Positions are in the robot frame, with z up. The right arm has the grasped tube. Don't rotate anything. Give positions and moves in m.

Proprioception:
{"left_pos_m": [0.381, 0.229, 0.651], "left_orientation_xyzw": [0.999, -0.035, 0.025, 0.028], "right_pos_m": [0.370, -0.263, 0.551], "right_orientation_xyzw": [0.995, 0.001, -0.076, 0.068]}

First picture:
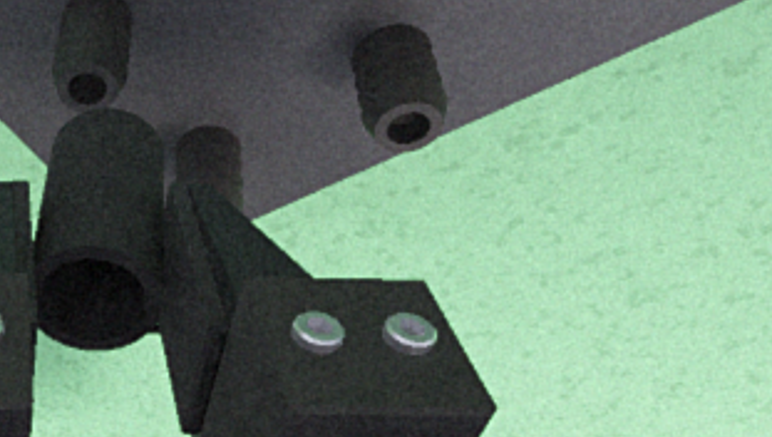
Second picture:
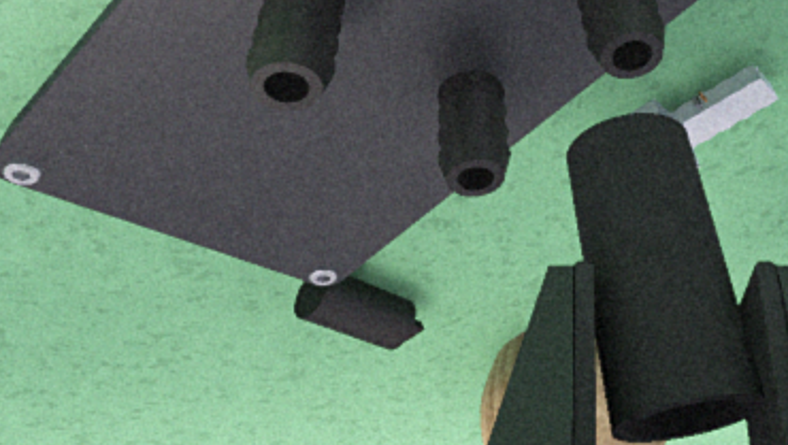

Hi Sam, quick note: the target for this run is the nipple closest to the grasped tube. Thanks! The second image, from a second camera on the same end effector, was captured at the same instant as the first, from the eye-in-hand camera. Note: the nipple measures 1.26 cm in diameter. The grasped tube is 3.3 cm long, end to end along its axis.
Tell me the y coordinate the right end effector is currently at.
-0.263 m
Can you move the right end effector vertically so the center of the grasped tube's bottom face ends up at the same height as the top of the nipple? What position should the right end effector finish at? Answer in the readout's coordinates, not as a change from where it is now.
[0.370, -0.263, 0.534]
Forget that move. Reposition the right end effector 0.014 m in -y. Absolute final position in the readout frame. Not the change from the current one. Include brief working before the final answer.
Now at [0.370, -0.263, 0.551]
Move by [0.000, -0.014, 0.000]
x: 0.370 + 0.000 = 0.370
y: -0.263 - 0.014 = -0.277
z: 0.551 + 0.000 = 0.551
=> [0.370, -0.277, 0.551]
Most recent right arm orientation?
[0.995, 0.001, -0.076, 0.068]
